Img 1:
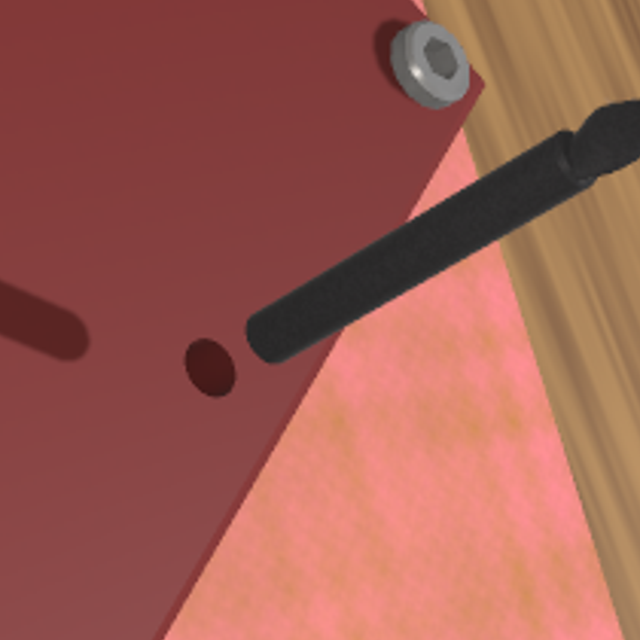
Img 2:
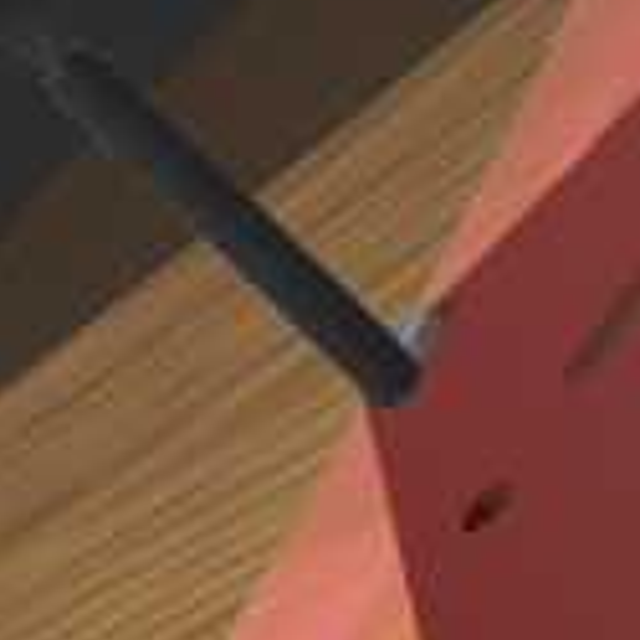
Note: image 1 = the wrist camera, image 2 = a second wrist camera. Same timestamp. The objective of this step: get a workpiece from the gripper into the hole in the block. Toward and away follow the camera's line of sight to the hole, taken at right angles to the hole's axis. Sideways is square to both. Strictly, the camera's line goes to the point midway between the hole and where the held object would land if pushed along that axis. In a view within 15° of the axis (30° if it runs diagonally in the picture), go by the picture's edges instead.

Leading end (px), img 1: x=264, y=340
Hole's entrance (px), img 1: x=210, y=367
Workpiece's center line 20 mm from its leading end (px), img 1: x=486, y=210
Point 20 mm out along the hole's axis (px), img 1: x=410, y=262
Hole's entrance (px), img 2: x=487, y=505
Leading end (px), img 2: x=401, y=388
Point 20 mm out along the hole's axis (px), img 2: x=249, y=266
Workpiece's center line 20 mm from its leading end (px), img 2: x=158, y=151
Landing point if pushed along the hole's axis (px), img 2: x=493, y=481
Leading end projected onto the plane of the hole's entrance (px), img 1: x=187, y=380

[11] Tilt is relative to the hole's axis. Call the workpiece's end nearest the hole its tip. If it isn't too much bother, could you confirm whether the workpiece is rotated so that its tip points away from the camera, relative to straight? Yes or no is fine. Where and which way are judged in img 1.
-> No

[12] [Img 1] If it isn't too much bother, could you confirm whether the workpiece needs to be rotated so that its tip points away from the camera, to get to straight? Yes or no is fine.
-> Yes

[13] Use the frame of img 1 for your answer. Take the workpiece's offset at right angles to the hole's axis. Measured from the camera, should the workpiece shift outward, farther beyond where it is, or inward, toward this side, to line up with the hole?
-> Outward

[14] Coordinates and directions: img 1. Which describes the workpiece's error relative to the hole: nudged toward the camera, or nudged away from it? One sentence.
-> It's nudged toward the camera.

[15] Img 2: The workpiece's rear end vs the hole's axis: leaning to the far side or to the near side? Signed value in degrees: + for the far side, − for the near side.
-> -4

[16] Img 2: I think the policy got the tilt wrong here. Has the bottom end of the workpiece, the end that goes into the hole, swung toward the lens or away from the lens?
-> away
